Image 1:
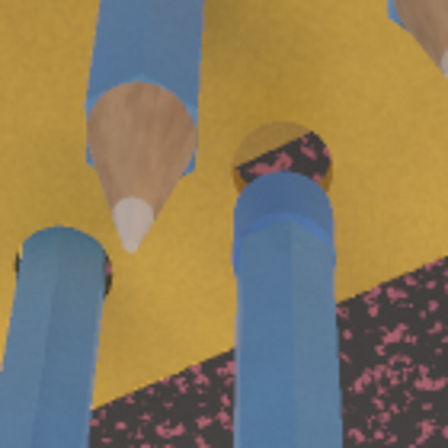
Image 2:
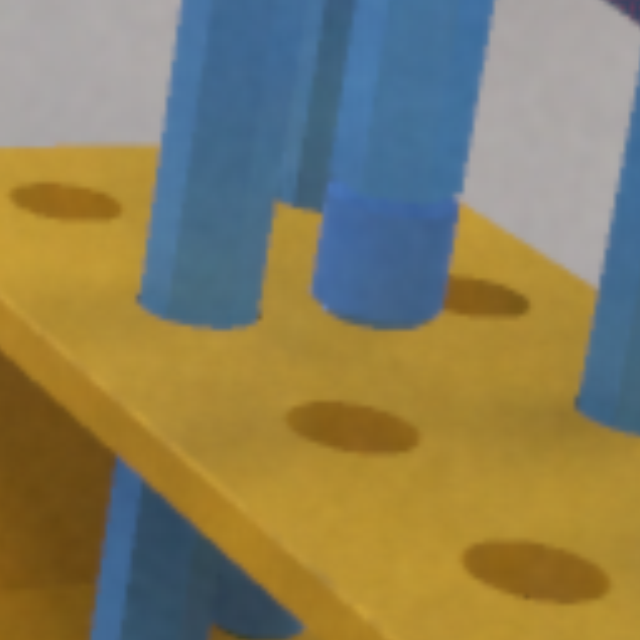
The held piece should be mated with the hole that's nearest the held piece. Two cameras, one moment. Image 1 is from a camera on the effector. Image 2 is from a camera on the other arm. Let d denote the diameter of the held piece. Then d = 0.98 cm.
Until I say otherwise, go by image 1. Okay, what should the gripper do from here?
It's lined up and straight, so guide it straight in.
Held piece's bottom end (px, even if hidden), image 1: [283, 214]
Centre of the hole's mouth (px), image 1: [282, 170]
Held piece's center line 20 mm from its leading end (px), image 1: [285, 322]
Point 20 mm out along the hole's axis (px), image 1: [284, 271]
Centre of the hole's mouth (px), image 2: [353, 427]
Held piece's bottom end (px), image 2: [374, 311]
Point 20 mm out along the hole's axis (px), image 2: [394, 175]
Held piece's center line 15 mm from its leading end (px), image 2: [405, 119]
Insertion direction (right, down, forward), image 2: [-0.09, 0.94, 0.33]
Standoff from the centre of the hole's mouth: 9.3 mm
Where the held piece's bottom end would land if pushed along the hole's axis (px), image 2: [355, 427]
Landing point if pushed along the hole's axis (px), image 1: [282, 169]
